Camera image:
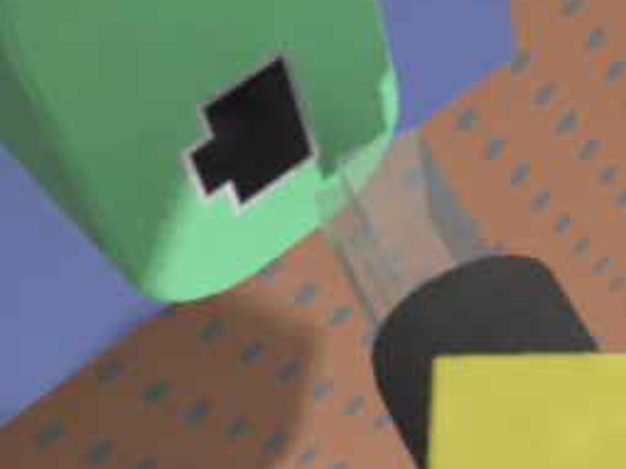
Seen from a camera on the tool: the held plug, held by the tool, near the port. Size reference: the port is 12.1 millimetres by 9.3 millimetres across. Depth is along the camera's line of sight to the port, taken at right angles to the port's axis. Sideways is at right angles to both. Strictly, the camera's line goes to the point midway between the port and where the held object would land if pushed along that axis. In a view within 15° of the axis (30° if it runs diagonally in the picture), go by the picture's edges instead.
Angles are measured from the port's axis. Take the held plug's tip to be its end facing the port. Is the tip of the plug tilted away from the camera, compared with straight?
Yes

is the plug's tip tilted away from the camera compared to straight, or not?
yes

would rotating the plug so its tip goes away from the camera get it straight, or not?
no

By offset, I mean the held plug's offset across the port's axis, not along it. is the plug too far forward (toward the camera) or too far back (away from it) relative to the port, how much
too far back, 8.3 mm

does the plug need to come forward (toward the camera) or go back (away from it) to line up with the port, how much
forward, 8.3 mm

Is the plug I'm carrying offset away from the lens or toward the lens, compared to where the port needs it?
It's offset away from the lens.

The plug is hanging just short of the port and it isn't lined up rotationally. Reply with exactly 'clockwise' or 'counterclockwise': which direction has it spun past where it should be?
clockwise

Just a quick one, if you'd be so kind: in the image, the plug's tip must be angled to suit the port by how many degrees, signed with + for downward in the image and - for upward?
+15°
